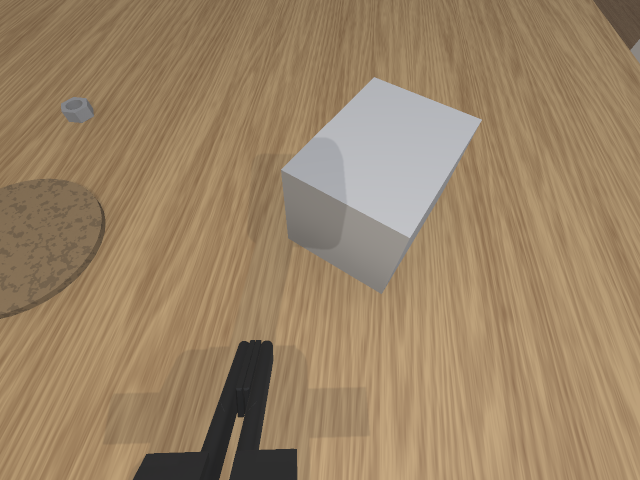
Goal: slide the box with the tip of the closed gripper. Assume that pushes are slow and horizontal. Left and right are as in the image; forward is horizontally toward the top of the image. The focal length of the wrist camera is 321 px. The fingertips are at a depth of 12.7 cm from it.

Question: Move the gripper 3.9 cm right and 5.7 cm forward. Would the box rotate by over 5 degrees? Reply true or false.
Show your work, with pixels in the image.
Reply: The push goes from (256, 351) to (348, 232).
In the image, it goes mostly up.
The center of mass is at (377, 183). Projected to the push's height, it's at (375, 192).
The push's line passes through the center of mass.
Pushing up, through the center of mass, slides it with almost no turn.
Answer: false
